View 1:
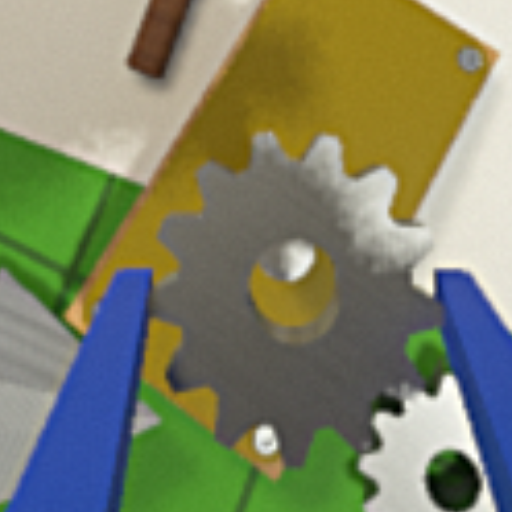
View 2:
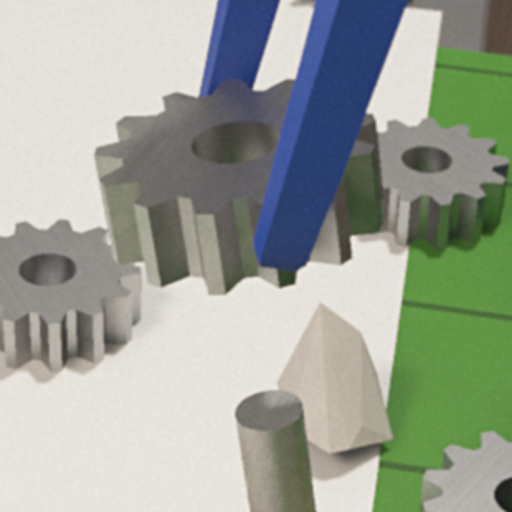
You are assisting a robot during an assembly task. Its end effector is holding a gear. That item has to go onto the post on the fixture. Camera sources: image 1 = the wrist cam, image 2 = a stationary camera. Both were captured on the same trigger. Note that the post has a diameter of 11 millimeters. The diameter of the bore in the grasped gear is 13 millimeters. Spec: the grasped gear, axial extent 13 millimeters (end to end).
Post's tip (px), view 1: (284, 247)
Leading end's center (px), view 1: (291, 278)
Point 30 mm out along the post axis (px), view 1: (290, 268)
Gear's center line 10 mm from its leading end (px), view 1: (294, 287)
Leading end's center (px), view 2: (246, 219)
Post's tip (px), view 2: (268, 410)
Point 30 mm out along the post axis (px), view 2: (245, 250)
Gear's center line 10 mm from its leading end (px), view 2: (238, 161)
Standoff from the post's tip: 35.3 mm
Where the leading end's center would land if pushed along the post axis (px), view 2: (273, 409)
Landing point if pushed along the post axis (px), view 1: (283, 251)

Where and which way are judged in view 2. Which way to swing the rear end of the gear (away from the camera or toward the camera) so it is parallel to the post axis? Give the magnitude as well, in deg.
0.0 degrees

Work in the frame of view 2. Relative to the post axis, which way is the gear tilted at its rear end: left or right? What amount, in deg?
0.0 degrees
